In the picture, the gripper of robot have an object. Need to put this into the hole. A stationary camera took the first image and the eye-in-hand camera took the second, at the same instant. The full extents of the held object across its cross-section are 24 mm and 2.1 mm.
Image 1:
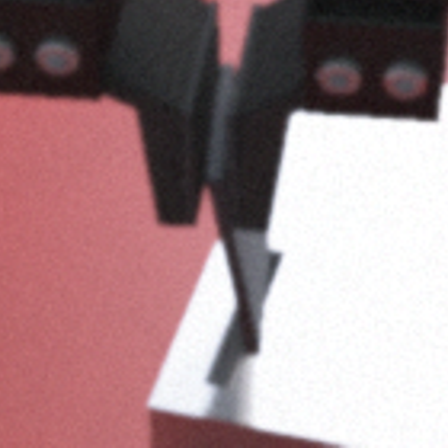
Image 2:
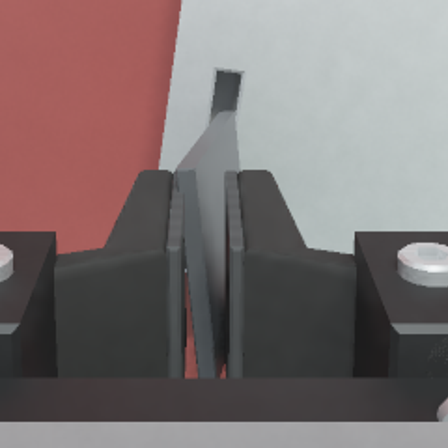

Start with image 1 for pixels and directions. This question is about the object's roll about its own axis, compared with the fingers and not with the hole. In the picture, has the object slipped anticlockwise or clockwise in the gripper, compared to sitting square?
anticlockwise
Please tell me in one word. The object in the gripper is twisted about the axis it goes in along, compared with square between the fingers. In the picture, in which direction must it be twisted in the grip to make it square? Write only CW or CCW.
CW
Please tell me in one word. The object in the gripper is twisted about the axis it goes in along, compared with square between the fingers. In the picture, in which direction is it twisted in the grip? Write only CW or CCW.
CCW
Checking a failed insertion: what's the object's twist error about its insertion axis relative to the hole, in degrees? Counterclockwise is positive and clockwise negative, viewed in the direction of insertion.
14°
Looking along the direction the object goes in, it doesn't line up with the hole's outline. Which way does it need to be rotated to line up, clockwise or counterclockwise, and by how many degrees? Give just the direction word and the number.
clockwise 14
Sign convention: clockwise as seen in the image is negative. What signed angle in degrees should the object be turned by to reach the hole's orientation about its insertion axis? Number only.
-14
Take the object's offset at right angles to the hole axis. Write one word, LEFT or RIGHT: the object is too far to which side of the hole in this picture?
RIGHT
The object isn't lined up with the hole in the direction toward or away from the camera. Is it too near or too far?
Too near
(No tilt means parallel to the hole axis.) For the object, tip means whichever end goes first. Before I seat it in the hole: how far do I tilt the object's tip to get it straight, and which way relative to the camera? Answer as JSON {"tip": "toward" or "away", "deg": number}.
{"tip": "away", "deg": 4}
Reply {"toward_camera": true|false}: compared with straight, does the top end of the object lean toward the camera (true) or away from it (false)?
{"toward_camera": false}
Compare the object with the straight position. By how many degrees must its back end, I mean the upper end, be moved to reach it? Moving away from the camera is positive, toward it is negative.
-4°
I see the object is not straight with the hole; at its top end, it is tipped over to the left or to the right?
It is tipped to the left.
